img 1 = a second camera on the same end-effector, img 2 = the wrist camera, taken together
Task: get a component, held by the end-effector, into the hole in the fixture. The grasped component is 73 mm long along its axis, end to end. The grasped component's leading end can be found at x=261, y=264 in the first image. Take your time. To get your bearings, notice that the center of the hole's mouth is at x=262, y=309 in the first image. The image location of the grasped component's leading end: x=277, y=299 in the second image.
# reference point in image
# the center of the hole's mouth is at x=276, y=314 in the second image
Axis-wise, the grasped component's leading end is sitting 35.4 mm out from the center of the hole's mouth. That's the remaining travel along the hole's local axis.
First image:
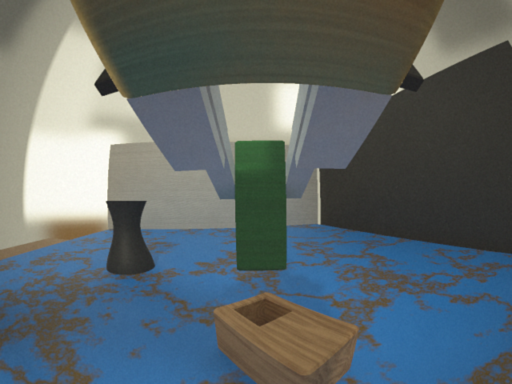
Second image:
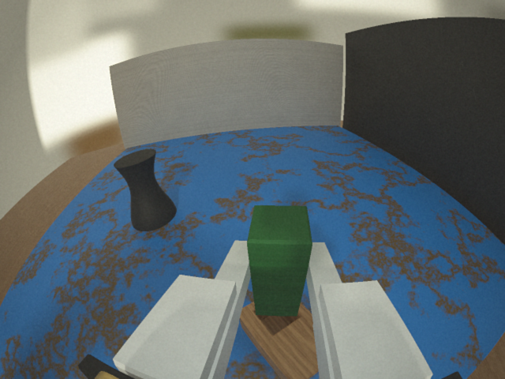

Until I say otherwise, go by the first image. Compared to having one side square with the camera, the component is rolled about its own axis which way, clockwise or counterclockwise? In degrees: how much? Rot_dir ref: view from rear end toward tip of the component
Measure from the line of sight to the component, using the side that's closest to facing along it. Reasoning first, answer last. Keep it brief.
Across its tip, its midline runs from x=241, y=264 to x=281, y=263
Square to the camera, that would run from x=241, y=264 to x=281, y=263
So it's rolled about 0°
Answer: 0 degrees
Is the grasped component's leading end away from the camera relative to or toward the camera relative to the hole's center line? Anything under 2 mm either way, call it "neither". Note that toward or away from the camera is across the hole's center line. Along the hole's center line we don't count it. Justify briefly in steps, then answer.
The first image: tip at x=261, y=264, hole at x=262, y=309
The second image: tip at x=277, y=299, hole at x=276, y=314
Let g be the gap along the axis, d the offset away from the first image's camera, and s the offset to the right in the first image
s ≈ -0.2 mm
In the first image it looks 28.4 mm out along the axis: 0.87 g + 0.49 d = 28.4
In the second image it looks 10.6 mm out along the axis: 0.43 g + 0.9 d = 10.6
Solving: g = 35.6 mm, d = -5.2 mm
Answer: Toward
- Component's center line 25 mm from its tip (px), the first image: x=261, y=224
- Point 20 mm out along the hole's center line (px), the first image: x=262, y=283
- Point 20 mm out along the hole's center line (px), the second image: x=277, y=303
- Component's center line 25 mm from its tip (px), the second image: x=278, y=280
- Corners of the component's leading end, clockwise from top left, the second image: x=261, y=284, x=294, y=285, x=295, y=315, x=257, y=314
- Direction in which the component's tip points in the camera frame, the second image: [0.04, 0.84, 0.53]
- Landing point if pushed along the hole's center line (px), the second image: x=276, y=319
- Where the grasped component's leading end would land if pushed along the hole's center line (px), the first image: x=262, y=313
